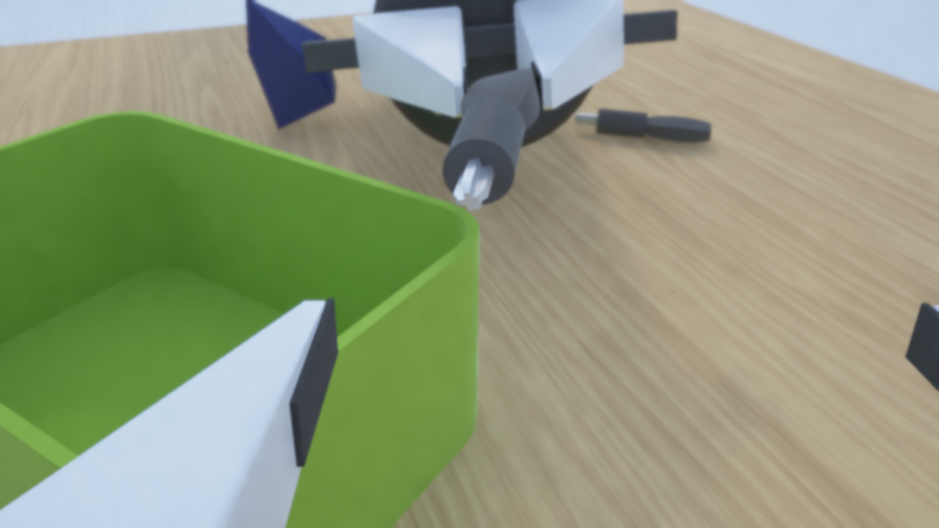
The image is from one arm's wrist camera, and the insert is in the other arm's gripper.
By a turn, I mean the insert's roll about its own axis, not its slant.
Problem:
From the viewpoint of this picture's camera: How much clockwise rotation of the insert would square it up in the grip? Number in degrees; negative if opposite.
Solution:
11
